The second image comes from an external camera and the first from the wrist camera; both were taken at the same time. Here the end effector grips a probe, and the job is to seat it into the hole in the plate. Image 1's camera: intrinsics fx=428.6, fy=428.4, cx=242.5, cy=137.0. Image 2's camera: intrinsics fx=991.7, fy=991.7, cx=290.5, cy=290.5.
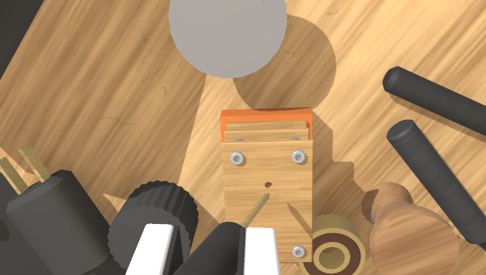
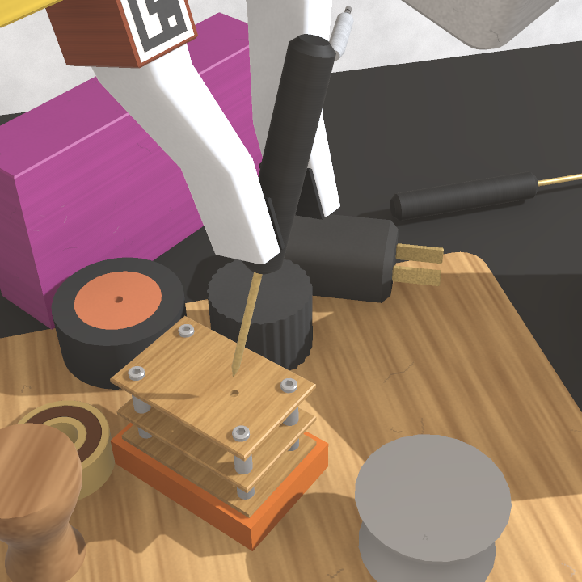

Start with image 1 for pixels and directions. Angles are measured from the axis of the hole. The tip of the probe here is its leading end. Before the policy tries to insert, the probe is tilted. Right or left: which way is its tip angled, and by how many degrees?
Right, 16 degrees
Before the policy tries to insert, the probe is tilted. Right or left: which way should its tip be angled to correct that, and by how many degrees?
Left, 16 degrees
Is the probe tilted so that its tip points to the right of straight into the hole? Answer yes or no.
yes
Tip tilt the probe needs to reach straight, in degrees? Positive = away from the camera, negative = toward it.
-6°
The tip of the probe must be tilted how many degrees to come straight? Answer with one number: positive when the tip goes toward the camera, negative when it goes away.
+6°
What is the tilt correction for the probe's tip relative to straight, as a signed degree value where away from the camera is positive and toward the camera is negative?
-6°
